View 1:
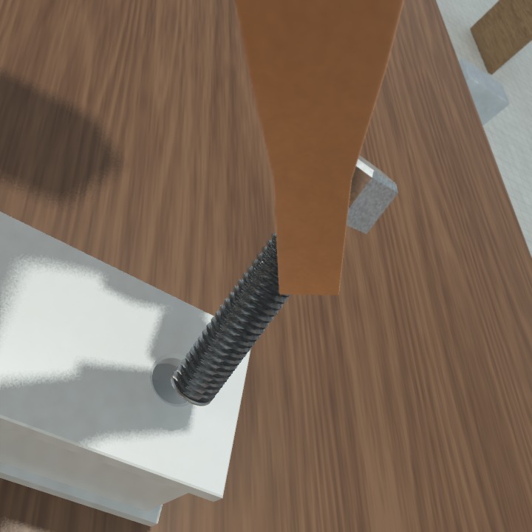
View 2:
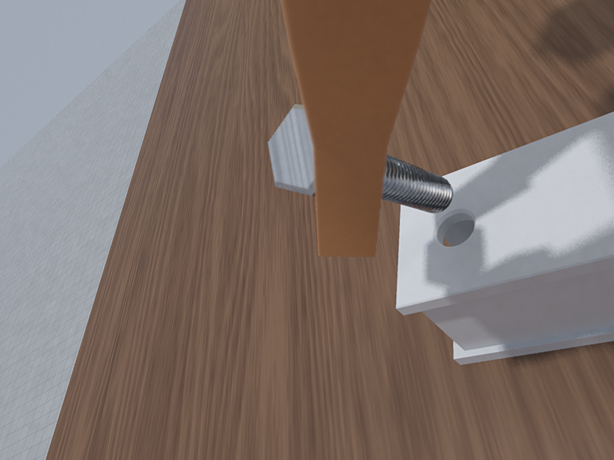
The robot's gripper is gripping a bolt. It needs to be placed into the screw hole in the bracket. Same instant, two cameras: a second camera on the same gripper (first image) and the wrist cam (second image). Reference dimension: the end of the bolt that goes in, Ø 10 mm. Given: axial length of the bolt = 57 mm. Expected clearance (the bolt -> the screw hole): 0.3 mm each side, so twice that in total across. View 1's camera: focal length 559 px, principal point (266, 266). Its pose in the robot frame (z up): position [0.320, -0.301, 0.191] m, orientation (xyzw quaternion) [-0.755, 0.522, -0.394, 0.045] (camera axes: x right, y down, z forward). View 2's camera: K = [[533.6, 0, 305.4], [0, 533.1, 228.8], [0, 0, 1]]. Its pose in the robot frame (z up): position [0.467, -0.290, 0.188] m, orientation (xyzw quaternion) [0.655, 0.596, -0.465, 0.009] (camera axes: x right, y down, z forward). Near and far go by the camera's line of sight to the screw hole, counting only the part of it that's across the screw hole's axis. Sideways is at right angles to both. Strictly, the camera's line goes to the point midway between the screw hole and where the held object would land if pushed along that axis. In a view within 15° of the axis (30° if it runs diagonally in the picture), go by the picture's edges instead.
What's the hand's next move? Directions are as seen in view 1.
Tilt the bolt's back end 15.2° toward the bottom of the picture and 24.3° nearer to the camera, pivoting on its tip. Shift the bolt 3.5 mm toward the top of the picture and 4.0 mm further from the camera. Then push it straight in.
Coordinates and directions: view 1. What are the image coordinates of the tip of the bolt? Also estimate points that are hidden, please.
(190, 389)
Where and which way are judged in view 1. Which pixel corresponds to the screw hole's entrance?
(176, 379)
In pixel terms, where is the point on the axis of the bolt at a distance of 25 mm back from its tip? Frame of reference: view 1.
(258, 295)
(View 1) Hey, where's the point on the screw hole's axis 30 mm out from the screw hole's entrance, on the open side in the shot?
(248, 323)
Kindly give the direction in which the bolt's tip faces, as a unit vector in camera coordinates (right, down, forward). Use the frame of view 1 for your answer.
[-0.56, 0.78, 0.29]
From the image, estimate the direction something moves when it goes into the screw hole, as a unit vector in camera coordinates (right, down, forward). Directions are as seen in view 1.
[-0.55, 0.48, 0.68]
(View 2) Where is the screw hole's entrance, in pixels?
(453, 227)
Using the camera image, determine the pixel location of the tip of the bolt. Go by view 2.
(436, 195)
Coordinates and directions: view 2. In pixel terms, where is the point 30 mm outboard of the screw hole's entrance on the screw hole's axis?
(393, 157)
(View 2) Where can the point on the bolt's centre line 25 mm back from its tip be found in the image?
(388, 178)
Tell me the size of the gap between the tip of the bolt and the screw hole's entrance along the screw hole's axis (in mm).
8.5
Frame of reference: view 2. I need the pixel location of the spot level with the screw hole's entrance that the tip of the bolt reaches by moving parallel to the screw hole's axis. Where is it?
(451, 213)
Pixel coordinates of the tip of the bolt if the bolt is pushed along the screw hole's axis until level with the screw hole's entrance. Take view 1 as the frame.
(172, 402)
